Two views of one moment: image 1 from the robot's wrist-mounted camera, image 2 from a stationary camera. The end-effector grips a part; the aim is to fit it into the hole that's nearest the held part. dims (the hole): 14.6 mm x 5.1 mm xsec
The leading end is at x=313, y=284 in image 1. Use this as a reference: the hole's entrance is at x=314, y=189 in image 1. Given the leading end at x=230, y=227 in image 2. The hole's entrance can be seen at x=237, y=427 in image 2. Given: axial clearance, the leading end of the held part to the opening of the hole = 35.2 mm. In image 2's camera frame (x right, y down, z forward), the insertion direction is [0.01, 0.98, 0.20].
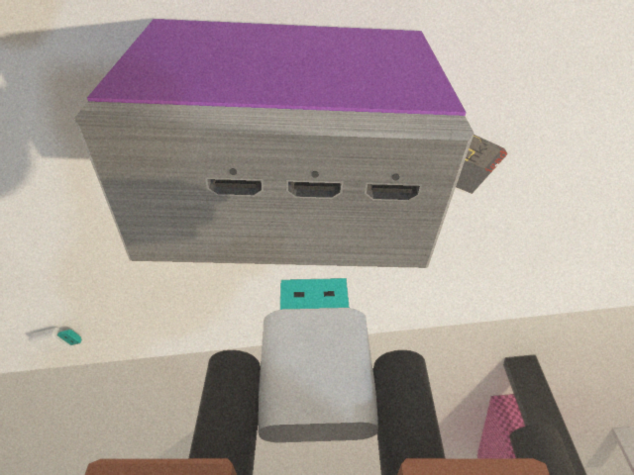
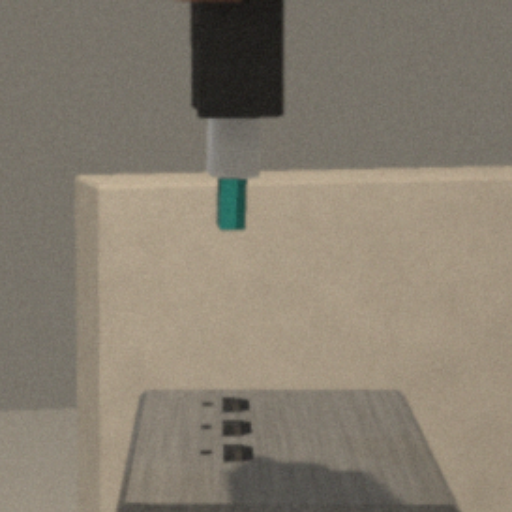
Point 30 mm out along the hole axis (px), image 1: x=314, y=270
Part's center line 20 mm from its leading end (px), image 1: x=316, y=370
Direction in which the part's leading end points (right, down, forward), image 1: [-0.03, -0.72, 0.70]
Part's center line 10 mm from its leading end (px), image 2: x=232, y=169
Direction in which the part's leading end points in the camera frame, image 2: [-0.02, 0.98, 0.18]
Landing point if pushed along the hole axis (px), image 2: x=229, y=428
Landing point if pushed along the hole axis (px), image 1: x=313, y=186
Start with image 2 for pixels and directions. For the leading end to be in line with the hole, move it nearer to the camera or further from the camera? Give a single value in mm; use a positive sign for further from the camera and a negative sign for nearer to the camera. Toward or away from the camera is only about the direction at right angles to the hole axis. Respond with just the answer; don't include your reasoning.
+0.3
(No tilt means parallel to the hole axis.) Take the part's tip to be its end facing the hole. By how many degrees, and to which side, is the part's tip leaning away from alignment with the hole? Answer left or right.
2 degrees, left
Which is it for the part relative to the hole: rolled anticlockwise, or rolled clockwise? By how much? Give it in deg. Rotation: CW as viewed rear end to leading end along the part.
3 degrees anticlockwise
